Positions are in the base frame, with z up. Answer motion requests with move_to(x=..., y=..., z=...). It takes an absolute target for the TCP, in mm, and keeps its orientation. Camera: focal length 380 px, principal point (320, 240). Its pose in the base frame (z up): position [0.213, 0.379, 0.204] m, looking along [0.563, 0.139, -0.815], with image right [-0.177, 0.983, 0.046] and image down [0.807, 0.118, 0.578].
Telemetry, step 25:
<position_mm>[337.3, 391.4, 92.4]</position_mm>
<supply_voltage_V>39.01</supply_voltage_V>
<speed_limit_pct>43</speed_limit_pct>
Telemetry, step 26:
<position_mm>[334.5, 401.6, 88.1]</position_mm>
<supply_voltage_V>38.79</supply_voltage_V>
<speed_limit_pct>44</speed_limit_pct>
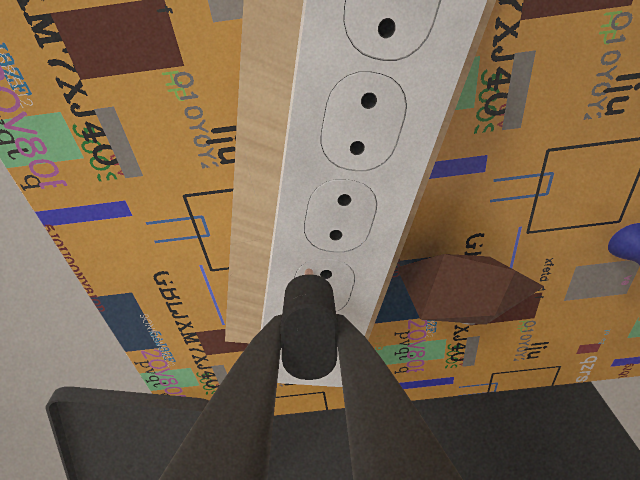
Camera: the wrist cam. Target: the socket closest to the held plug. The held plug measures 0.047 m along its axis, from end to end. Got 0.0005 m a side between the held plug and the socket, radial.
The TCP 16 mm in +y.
move_to(x=334.5, y=417.6, z=88.1)
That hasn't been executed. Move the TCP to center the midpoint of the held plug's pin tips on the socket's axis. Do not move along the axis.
move_to(x=336.8, y=409.3, z=88.1)
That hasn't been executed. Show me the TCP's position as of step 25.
[337.3, 391.4, 92.4]
